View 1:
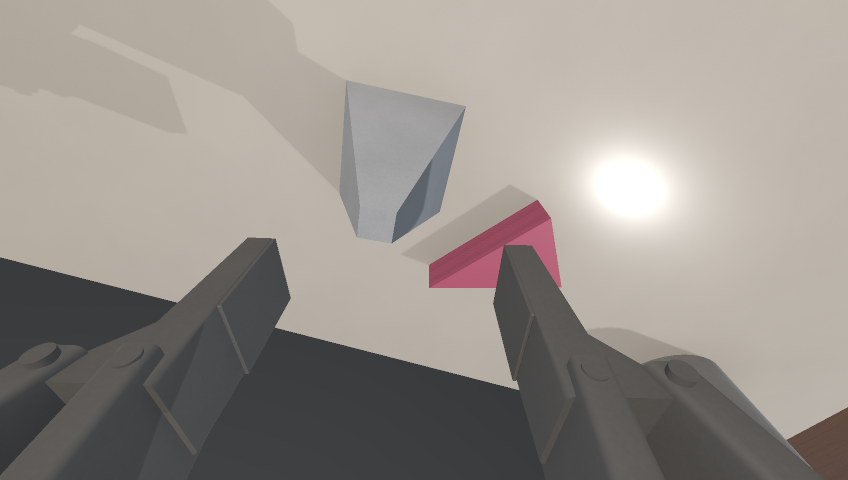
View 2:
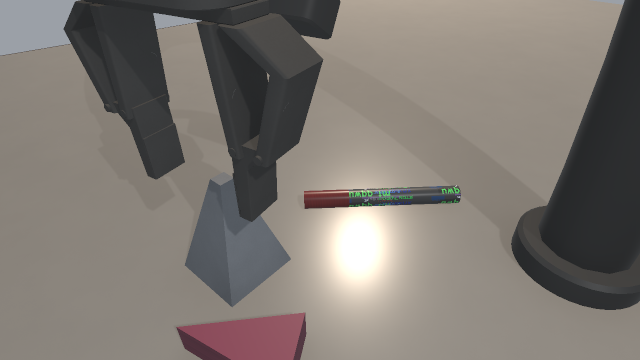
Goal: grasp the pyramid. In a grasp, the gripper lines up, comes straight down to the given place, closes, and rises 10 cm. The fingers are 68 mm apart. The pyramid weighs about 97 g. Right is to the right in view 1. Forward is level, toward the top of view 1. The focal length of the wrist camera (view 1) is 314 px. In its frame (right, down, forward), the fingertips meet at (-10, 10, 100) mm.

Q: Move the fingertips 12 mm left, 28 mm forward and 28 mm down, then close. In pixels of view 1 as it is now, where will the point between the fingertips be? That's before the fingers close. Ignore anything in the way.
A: (359, 160)

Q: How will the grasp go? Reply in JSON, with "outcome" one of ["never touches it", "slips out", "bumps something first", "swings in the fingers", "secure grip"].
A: {"outcome": "secure grip"}
